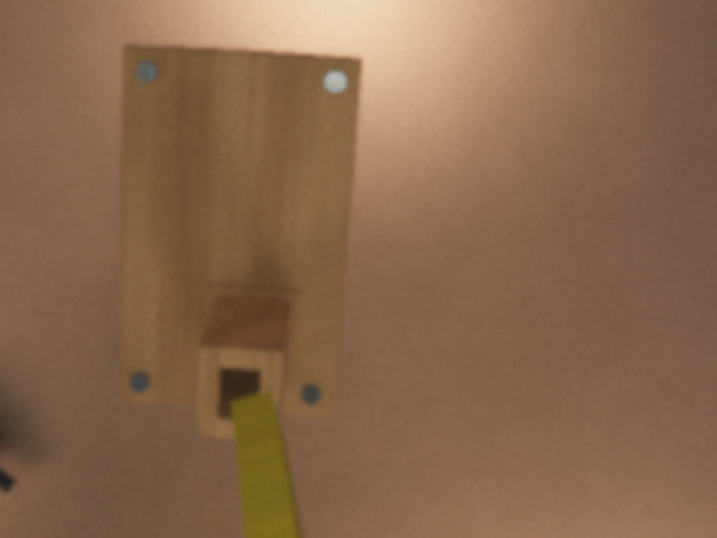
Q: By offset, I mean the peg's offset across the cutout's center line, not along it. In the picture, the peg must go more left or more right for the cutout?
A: More left
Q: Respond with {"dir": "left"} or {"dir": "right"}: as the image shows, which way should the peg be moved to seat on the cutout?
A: {"dir": "left"}
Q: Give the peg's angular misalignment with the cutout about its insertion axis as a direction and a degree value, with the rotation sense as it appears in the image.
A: anticlockwise 19 deg
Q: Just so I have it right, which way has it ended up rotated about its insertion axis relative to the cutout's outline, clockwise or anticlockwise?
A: Anticlockwise
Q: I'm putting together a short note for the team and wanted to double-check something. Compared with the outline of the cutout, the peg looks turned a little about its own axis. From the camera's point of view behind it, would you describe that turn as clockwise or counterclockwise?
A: Counterclockwise
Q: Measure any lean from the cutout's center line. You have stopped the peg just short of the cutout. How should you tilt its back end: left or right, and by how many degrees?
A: Left, 8°
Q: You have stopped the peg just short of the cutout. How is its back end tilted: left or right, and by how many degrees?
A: Right, 8°
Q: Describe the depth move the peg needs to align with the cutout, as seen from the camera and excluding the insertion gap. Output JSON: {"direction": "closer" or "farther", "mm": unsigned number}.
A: {"direction": "farther", "mm": 6.9}
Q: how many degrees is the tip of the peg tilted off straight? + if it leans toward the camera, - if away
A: +2°
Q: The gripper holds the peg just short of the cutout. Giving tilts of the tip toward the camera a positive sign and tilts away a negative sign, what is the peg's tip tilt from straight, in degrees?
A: +2°
